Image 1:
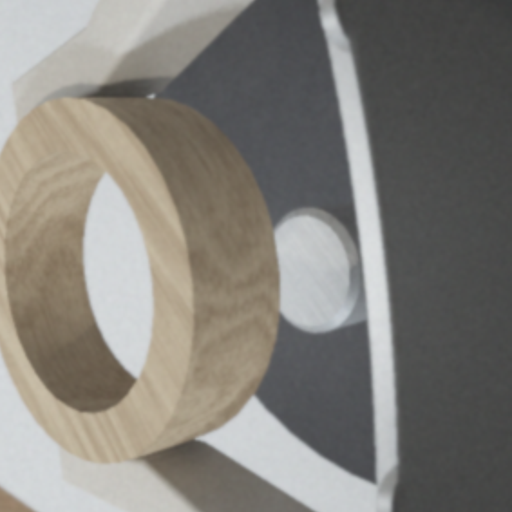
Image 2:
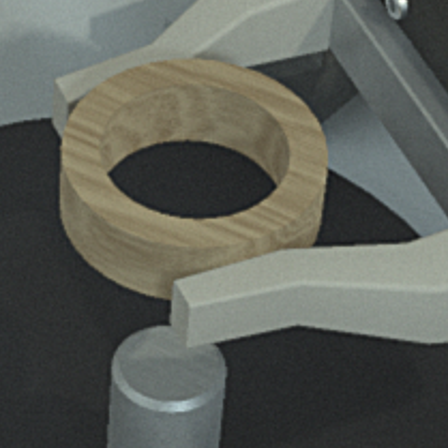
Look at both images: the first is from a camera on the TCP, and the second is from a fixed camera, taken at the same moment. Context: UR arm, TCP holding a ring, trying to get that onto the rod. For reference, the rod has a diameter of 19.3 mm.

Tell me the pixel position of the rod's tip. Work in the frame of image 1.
[306, 271]

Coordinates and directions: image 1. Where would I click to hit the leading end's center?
[153, 270]

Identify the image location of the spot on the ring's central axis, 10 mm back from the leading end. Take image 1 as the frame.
[87, 280]

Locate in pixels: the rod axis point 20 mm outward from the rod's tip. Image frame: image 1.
[214, 288]

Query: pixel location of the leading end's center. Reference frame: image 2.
[190, 205]

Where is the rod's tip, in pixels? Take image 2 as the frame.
[169, 363]

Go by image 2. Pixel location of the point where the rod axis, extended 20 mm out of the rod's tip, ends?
[175, 284]

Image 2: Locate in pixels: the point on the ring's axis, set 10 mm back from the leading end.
[193, 162]

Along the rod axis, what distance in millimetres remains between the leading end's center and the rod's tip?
33.3 mm

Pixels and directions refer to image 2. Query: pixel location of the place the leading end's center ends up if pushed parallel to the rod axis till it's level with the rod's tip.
[179, 341]

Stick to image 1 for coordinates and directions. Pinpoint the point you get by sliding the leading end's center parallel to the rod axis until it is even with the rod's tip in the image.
[320, 244]

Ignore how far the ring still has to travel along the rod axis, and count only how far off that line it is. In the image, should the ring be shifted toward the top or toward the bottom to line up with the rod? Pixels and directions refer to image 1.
Toward the bottom

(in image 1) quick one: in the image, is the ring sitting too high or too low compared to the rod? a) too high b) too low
a

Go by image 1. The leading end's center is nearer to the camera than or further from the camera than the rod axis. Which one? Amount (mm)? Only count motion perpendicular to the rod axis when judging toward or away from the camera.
nearer, 3.8 mm

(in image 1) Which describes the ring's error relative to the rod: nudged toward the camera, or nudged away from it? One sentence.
It's nudged toward the camera.

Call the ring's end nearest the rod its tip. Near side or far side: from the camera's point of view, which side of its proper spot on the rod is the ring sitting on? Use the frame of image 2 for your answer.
Far side
